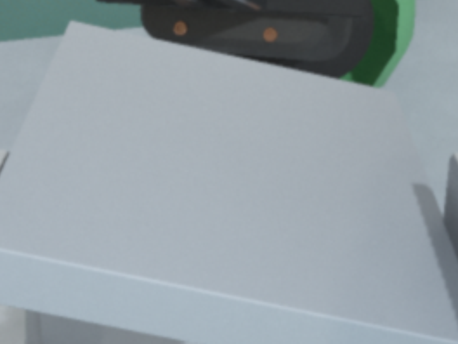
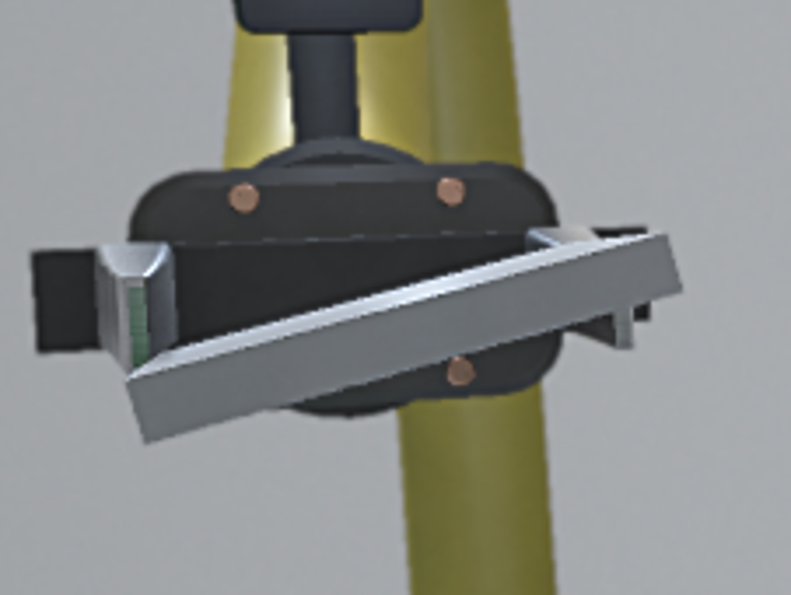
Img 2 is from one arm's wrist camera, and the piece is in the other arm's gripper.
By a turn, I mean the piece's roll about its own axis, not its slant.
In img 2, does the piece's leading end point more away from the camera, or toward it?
Toward
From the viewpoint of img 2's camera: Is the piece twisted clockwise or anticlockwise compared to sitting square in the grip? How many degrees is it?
13 degrees anticlockwise
